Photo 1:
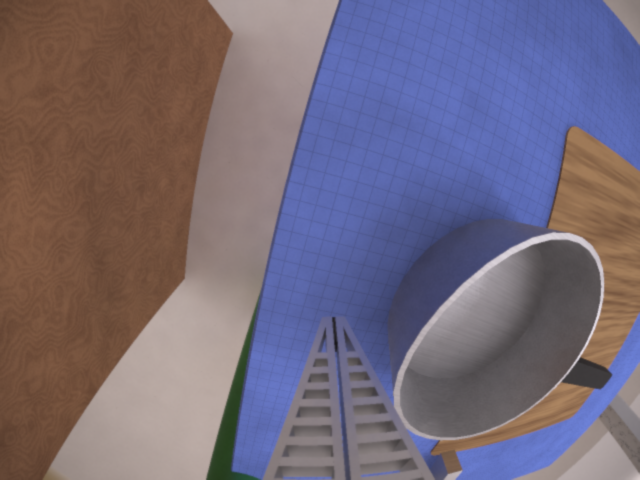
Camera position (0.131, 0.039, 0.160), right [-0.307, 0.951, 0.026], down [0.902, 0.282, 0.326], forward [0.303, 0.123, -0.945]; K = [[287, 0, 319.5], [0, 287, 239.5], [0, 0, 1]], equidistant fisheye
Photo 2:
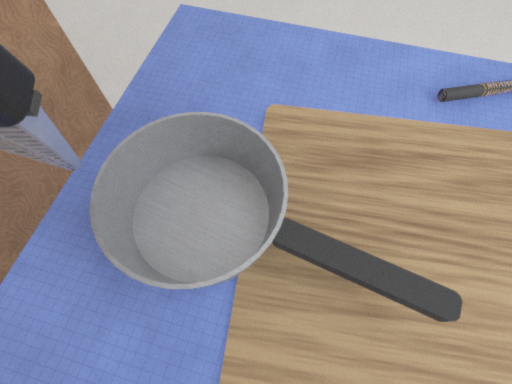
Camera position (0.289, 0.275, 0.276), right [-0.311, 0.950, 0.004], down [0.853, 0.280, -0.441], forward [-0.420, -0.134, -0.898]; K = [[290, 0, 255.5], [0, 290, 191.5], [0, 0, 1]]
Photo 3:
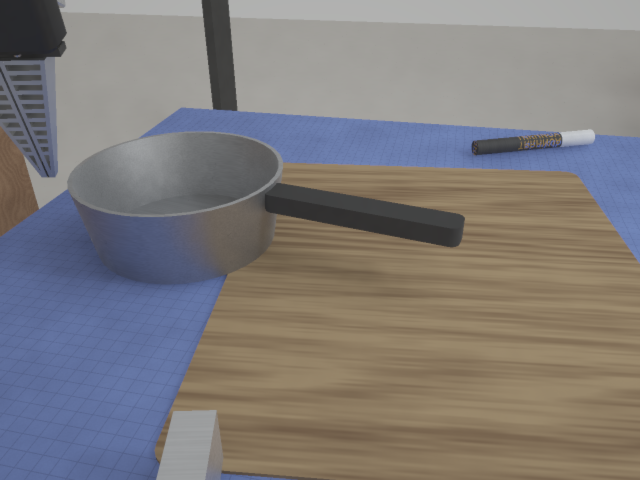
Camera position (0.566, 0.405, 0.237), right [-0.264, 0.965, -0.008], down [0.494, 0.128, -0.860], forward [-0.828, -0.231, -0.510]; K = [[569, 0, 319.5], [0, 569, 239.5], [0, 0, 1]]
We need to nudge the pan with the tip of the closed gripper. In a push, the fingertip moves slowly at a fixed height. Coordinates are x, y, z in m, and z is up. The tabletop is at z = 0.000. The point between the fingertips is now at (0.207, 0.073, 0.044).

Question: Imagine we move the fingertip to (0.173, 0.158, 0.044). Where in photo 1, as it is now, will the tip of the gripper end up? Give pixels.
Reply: (495, 298)

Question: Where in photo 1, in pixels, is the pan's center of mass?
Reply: (496, 328)

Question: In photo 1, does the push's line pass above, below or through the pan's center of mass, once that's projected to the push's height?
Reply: Above it

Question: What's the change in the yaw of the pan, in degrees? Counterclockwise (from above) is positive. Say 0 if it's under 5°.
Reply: -18
